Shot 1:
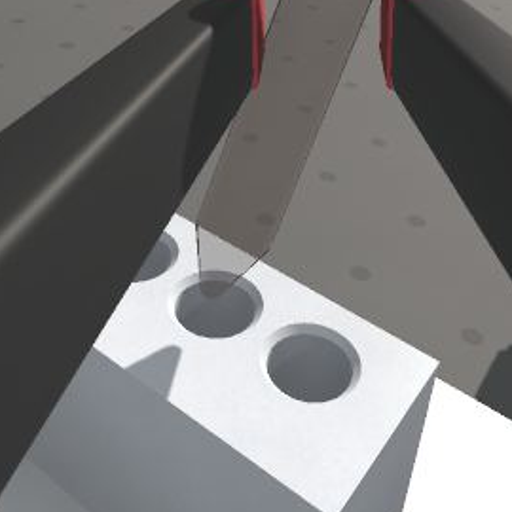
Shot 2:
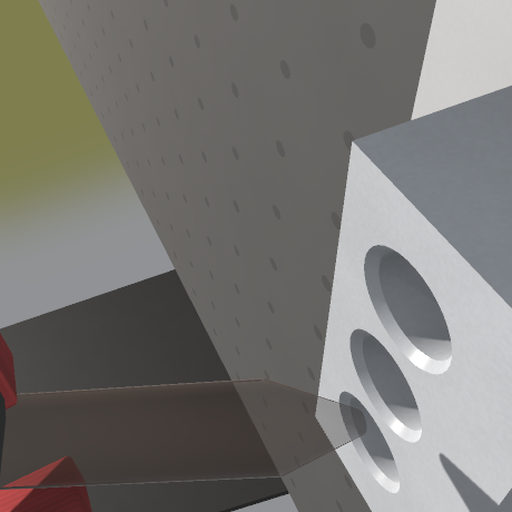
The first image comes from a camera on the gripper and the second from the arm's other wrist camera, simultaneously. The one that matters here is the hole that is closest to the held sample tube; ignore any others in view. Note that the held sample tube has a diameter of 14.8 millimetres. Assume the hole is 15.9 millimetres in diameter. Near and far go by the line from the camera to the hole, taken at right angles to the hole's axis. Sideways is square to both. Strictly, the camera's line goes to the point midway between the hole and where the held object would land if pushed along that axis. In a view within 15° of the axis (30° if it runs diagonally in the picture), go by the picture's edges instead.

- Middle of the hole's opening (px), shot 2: (383, 384)
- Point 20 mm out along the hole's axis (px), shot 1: (226, 215)
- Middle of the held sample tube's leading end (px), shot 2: (361, 421)
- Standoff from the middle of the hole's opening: 7.0 mm
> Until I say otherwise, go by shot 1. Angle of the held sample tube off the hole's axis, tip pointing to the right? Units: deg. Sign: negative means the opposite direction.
-13
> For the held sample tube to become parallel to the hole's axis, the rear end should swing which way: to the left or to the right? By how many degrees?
13 degrees left
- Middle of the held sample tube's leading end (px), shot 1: (209, 292)
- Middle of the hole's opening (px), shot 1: (216, 302)
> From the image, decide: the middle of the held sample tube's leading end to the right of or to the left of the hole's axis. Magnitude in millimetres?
1.4 mm left
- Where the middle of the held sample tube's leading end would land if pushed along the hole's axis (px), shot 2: (405, 407)
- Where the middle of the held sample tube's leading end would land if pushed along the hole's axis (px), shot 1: (206, 322)
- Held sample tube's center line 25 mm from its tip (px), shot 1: (256, 175)
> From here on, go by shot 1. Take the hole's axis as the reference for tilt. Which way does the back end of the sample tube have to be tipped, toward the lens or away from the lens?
Toward the lens
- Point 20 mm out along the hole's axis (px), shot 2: (263, 422)
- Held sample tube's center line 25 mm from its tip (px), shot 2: (196, 430)
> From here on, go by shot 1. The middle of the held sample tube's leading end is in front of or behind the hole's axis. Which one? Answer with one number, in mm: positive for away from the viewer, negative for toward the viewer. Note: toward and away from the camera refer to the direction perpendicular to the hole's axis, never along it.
-5.5
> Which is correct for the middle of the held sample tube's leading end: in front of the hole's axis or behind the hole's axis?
In front
